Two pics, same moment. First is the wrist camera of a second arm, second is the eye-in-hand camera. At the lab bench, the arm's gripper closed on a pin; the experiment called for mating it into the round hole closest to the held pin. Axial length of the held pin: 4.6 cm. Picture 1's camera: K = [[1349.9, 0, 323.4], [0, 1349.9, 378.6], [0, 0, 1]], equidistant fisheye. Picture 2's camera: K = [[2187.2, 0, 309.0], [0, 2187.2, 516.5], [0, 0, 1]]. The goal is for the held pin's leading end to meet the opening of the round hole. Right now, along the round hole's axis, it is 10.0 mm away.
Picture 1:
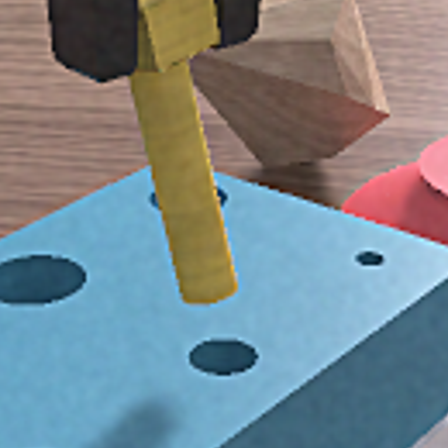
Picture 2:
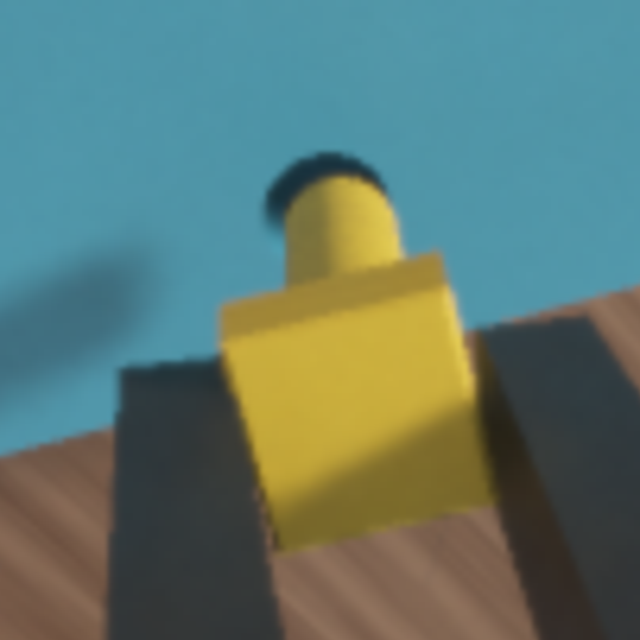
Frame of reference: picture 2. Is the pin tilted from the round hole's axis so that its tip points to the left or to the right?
right
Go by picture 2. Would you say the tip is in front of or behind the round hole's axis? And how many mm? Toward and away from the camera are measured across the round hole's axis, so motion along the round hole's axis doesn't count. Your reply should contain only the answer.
2.8 mm in front
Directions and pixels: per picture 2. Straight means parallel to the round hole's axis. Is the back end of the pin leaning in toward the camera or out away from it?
toward
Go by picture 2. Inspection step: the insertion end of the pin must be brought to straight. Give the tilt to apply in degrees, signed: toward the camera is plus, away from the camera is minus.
12.5°
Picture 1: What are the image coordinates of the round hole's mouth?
(223, 356)
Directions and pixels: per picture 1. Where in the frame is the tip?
(209, 292)
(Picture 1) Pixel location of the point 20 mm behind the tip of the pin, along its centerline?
(180, 168)
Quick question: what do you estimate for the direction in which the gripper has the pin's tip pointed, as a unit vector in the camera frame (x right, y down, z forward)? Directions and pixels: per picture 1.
[0.18, 0.87, 0.46]
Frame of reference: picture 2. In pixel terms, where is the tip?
(340, 233)
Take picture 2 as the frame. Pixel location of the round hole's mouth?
(326, 212)
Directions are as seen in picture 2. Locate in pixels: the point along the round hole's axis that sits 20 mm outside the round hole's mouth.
(360, 325)
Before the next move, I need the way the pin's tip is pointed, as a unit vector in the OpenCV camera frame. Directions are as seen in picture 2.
[-0.01, -0.37, 0.93]
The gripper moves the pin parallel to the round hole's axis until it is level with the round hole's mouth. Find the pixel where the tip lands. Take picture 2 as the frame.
(323, 180)
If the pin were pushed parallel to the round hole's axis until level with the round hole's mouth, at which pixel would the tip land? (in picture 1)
(210, 349)
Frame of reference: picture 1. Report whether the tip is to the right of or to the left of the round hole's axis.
left
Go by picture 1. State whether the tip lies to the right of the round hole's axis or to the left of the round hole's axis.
left
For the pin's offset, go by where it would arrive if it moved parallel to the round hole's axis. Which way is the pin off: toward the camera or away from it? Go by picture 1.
Away from the camera, 2.1 mm.
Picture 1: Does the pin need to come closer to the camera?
Yes.
